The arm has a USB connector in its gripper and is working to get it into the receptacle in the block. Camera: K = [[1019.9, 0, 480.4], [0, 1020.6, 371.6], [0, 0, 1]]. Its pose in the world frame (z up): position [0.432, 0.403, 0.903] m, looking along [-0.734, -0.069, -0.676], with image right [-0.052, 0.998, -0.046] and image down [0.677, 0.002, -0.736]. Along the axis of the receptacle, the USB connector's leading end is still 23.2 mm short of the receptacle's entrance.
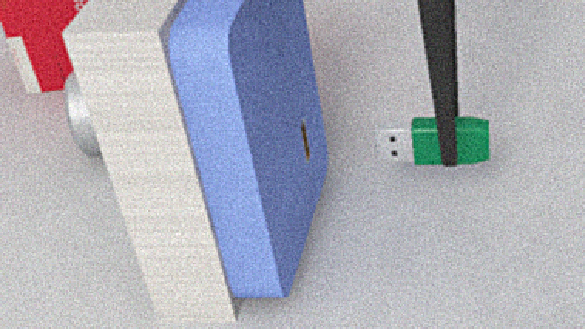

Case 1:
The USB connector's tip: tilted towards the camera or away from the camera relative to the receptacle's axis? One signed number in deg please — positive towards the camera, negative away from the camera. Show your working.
If it were straight, the USB connector would be seen about 80° from end-on
It's seen about 83° from end-on
Its tail end leans 83 - 80 = 3° away from the camera, so its tip points towards the camera
So: 3

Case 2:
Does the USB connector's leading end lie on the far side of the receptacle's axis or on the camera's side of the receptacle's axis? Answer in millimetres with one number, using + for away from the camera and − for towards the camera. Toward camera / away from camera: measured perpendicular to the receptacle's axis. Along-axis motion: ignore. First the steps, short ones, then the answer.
Tip at (376, 142), receptacle at (305, 141)
Gap along the axis ≈ 23.2 mm
Pushed straight in, it lands at (305, 143)
Its miss has a component of 0.3 px towards the camera
Scale that way ≈ 0.73 px/mm
Offset = 0.3 / 0.73 = 0.4 mm
So: -0.4

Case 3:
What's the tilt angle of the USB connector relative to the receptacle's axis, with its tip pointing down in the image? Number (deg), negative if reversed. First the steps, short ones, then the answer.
Tip at (376, 142)
30 mm back along its center line: (469, 140)
If it were straight, that would be at (469, 141)
The difference has a component of 0.5 px up in the image
At about 3.2 px/mm, that's 0.5 / 3.2 = 0.2 mm
Its tail end leans asin(0.2 / 30) = 0° that way
So: 0

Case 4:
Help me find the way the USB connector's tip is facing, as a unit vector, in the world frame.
[0.04, -1.00, 0.01]

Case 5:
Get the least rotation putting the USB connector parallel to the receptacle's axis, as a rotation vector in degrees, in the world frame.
[1, 0, -2]

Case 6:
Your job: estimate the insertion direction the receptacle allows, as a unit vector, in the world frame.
[0.00, -1.00, 0.00]

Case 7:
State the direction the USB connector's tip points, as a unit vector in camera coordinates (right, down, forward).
[-1.00, 0.01, 0.03]

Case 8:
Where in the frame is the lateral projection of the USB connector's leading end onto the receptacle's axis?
(376, 140)

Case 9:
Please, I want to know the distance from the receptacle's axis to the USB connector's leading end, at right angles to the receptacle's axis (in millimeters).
0.8 mm
